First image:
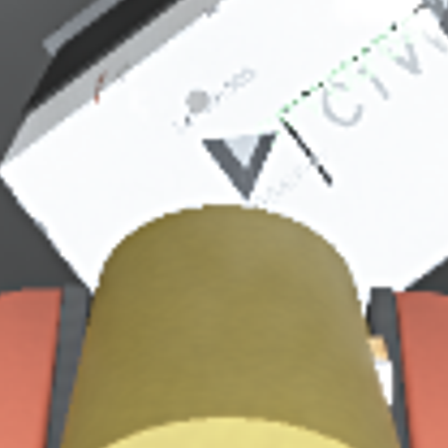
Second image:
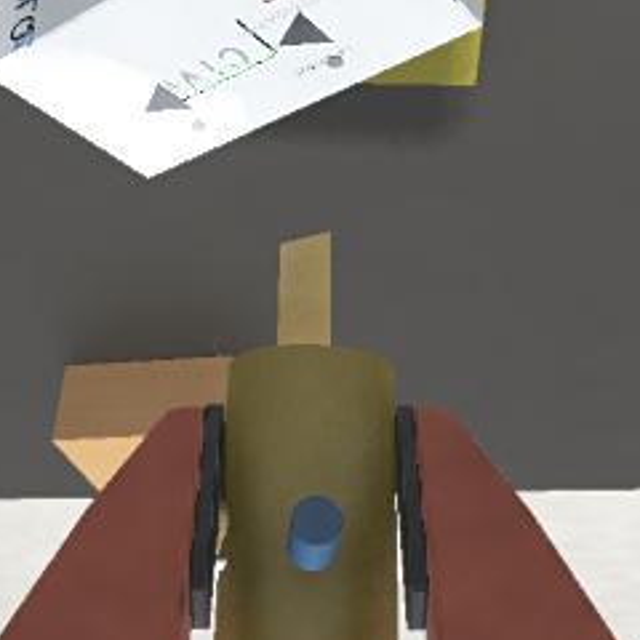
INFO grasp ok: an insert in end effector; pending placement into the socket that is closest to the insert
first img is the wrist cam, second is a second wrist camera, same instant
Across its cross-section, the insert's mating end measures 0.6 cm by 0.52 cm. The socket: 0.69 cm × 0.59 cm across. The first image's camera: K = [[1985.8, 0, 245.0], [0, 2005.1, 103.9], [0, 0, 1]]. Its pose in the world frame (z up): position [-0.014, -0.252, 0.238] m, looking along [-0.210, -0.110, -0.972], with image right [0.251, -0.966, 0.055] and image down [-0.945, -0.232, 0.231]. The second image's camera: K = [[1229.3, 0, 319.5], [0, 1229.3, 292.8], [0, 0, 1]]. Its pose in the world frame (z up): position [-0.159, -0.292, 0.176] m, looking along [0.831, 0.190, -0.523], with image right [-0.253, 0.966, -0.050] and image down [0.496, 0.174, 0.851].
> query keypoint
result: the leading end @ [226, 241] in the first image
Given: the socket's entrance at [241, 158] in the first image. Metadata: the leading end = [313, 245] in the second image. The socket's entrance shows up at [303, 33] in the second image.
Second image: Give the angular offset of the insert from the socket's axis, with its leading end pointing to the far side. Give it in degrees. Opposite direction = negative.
0
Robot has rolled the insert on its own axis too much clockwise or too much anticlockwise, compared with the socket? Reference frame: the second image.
clockwise
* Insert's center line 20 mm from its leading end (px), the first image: [228, 321]
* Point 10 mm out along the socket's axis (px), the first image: [242, 183]
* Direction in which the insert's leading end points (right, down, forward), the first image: [-0.02, -0.17, 0.99]
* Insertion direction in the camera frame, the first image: [-0.01, -0.17, 0.99]
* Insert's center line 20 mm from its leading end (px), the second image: [310, 421]
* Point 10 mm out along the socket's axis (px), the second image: [302, 102]
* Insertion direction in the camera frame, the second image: [0.01, -0.88, 0.47]
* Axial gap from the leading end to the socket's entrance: 28.7 mm
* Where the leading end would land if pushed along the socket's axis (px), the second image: [314, 32]
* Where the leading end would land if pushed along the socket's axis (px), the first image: [226, 160]
